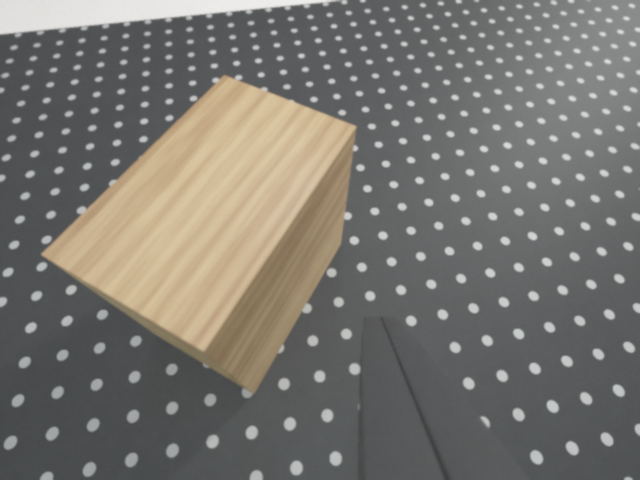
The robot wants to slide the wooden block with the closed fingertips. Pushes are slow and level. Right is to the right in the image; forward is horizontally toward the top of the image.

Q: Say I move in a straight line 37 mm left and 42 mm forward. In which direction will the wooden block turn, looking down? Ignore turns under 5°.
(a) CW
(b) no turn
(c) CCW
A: c

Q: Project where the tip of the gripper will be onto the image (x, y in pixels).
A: [266, 207]

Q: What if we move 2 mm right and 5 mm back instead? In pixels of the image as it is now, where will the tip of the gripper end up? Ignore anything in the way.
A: [388, 338]

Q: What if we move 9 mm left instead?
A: [350, 322]

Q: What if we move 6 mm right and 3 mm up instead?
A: [400, 319]

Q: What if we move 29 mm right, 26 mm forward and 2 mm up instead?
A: [462, 243]
